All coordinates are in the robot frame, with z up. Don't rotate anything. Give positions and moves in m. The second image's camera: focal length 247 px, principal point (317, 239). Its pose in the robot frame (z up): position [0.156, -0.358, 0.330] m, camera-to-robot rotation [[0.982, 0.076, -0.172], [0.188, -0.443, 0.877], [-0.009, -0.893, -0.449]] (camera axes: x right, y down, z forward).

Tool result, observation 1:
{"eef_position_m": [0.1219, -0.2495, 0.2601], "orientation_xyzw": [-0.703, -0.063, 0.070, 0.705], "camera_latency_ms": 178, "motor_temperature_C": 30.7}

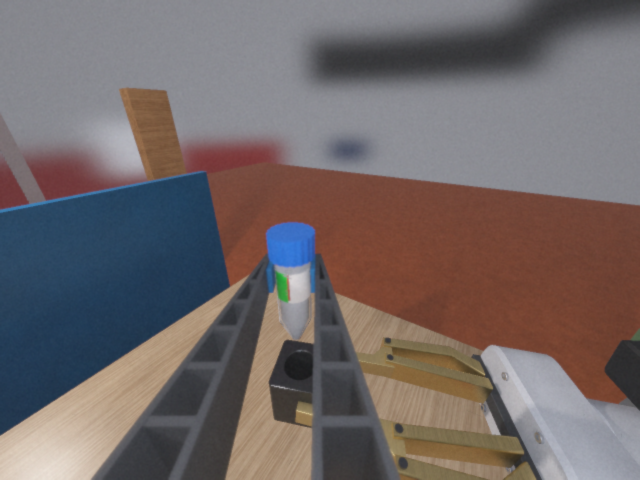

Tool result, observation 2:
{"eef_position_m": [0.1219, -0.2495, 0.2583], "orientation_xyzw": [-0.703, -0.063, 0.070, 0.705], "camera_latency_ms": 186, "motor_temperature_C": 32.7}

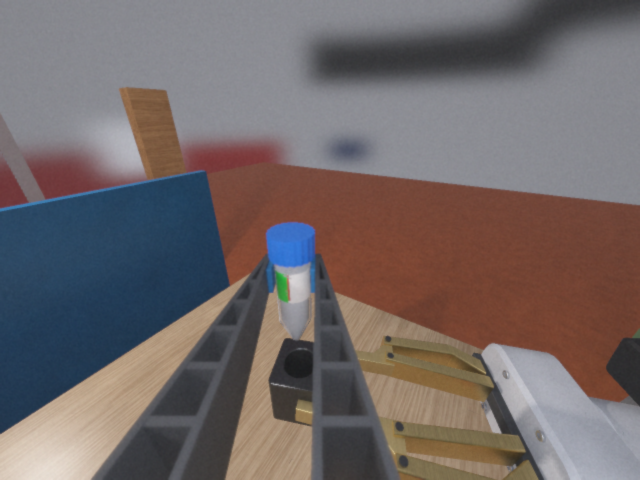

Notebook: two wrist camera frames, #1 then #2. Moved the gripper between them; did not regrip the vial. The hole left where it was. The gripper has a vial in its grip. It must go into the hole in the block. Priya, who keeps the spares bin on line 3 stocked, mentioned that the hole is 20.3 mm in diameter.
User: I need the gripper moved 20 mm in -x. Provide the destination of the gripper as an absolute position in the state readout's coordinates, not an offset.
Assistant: [0.1019, -0.2495, 0.2583]
